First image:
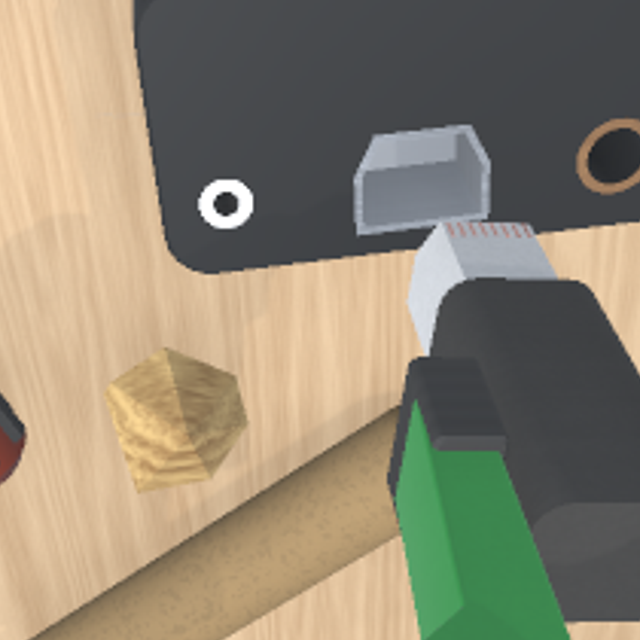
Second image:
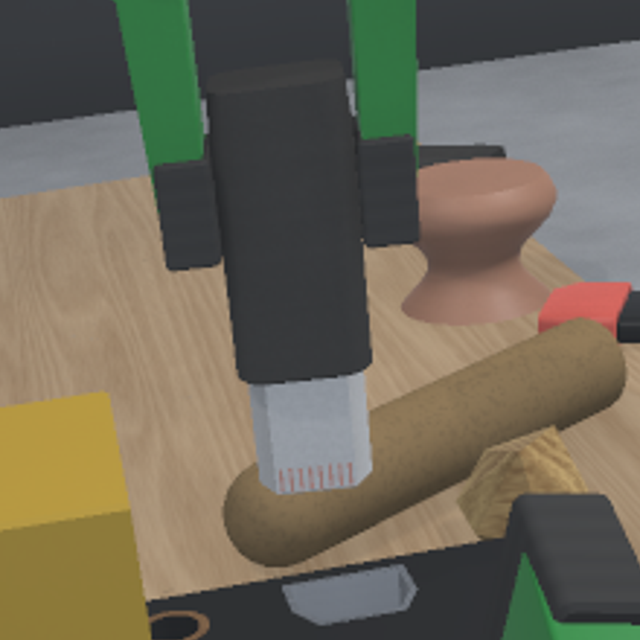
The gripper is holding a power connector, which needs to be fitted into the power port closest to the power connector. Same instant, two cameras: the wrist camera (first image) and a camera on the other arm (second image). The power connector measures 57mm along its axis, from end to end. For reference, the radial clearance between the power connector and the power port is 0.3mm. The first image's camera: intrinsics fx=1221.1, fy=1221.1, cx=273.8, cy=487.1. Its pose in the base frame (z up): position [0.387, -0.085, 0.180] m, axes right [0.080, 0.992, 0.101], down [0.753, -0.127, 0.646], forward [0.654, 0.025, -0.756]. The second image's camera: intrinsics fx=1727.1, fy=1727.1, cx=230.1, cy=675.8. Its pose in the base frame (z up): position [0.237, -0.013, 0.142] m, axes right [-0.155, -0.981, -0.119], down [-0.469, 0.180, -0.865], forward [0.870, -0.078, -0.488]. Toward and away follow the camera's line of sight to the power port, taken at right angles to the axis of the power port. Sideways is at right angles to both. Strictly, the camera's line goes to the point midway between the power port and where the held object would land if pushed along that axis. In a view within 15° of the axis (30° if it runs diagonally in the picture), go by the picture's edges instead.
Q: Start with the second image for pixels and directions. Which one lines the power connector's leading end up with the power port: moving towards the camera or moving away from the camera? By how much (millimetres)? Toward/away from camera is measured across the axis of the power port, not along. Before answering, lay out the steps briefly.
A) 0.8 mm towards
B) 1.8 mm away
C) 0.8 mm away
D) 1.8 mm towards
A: The second image: tip at (316, 475), power port at (352, 595)
The first image: tip at (475, 263), power port at (422, 180)
Let g be the gap along the axis, d the offset away from the second image's camera, and s the offset to the right in the second image
s ≈ -3.7 mm
In the second image it looks 18.4 mm out along the axis: 0.89 g + 0.45 d = 18.4
In the first image it looks 12.7 mm out along the axis: 0.49 g + 0.76 d - 0.44 s = 12.7
Solving: g = 19.7 mm, d = 1.8 mm
=> D
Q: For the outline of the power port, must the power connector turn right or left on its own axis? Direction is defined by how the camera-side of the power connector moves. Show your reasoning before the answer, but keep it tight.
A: Across its tip, its midline runs from (260, 481) to (372, 469)
Matched to the power port, that would run from (260, 484) to (370, 465)
So it's rolled about 9° left
=> right
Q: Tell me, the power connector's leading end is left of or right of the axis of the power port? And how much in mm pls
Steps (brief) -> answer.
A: Tip at (316, 475), power port at (352, 595)
Gap along the axis ≈ 19.6 mm
Pushed straight in, it lands at (328, 592)
Its miss has a component of 24.1 px left
Scale that way ≈ 6.53 px/mm
Offset = 24.1 / 6.53 = 3.7 mm
=> left, 3.7 mm
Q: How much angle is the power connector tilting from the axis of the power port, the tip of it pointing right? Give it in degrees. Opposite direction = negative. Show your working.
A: Tip at (316, 475)
50 mm back along its center line: (280, 132)
If it were straight, that would be at (280, 132)
The difference has a component of 0.0 px right
At about 7.45 px/mm, that's 0.0 / 7.45 = 0.0 mm
Its back end leans asin(0.0 / 50) = 0° that way
=> 0
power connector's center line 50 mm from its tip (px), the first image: (587, 514)
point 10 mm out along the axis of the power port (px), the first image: (436, 213)
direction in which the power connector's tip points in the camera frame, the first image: [-0.10, -0.65, 0.76]
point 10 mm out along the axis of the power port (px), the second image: (347, 536)
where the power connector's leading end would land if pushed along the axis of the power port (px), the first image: (444, 194)
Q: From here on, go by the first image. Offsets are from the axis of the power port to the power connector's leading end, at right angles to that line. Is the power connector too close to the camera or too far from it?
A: Too far
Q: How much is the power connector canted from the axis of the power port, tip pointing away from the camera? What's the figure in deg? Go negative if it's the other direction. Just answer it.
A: 0
